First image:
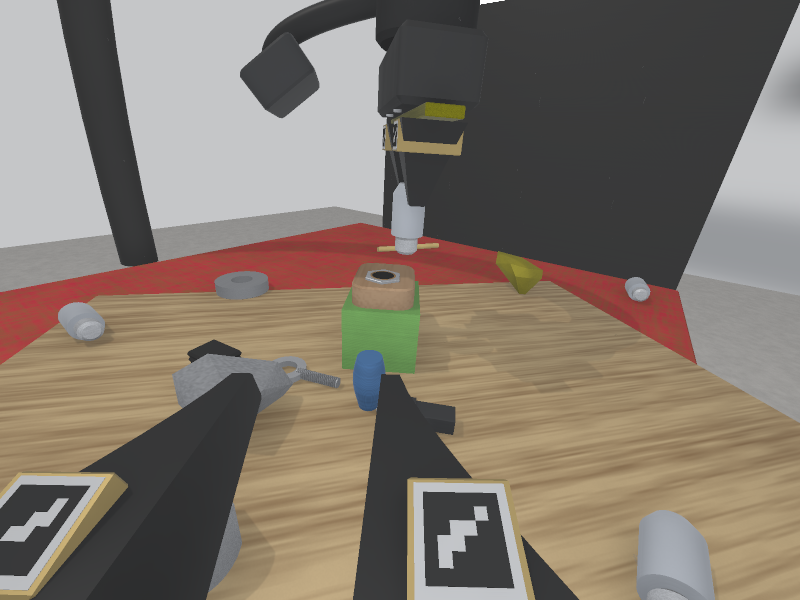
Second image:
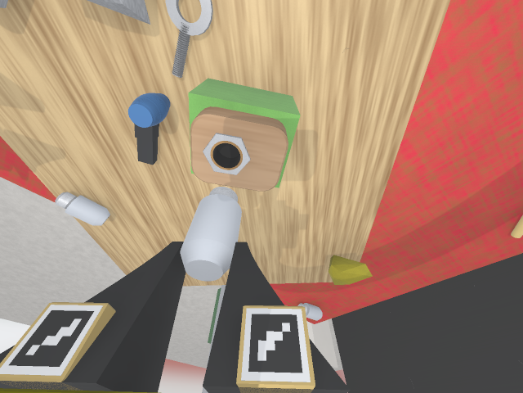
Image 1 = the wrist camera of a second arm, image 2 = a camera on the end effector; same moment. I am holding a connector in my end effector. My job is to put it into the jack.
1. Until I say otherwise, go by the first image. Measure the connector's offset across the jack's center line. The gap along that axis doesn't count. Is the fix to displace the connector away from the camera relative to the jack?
No
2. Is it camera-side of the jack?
No.
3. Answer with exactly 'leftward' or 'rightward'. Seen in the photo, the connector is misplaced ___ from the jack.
rightward
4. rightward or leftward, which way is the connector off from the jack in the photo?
rightward
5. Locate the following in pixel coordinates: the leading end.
(405, 252)
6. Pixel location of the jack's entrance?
(383, 275)
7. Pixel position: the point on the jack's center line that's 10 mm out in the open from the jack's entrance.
(383, 263)
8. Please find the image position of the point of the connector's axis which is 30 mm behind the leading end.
(408, 212)
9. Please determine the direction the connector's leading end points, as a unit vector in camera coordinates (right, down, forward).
[-0.06, 0.91, 0.41]
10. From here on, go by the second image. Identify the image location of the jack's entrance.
(226, 156)
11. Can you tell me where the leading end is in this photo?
(224, 195)
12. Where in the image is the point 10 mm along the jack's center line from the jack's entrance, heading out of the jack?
(224, 164)
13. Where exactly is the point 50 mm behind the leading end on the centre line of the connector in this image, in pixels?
(204, 270)
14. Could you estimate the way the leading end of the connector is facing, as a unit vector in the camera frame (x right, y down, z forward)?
[0.02, -0.62, 0.79]
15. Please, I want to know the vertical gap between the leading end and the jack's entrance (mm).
18.7 mm
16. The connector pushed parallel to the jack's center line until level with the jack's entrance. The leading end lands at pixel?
(228, 178)
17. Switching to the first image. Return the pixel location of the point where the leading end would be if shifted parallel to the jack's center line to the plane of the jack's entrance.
(403, 275)
